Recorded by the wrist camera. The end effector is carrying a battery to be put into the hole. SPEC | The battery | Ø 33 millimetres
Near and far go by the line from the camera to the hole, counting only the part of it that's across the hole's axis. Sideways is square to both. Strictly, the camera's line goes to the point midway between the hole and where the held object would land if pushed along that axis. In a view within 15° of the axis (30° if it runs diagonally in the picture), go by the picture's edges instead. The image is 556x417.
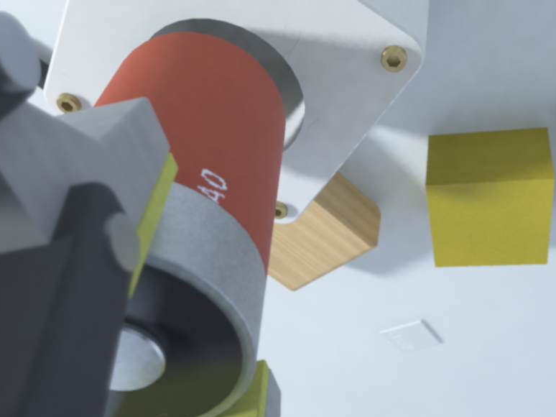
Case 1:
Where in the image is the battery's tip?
(200, 117)
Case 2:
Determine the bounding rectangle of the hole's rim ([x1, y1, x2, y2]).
[137, 18, 304, 164]
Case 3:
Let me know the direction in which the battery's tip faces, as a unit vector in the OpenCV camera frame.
[-0.03, -0.65, 0.76]
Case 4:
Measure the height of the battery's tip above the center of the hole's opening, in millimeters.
7.4
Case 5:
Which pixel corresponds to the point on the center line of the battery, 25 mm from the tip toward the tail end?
(175, 188)
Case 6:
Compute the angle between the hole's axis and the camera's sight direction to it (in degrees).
39
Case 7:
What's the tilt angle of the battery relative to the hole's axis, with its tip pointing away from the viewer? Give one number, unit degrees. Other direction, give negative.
12
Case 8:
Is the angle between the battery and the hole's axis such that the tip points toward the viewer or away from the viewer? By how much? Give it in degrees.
12° away
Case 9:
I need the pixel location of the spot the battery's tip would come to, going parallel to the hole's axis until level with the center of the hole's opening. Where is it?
(210, 95)
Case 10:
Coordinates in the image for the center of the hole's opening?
(221, 98)
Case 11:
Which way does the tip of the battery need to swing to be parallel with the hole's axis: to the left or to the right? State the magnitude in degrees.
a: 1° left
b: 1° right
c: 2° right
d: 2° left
c
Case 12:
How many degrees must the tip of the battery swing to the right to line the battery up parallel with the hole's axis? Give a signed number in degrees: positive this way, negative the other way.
2
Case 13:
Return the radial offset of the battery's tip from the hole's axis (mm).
2.2
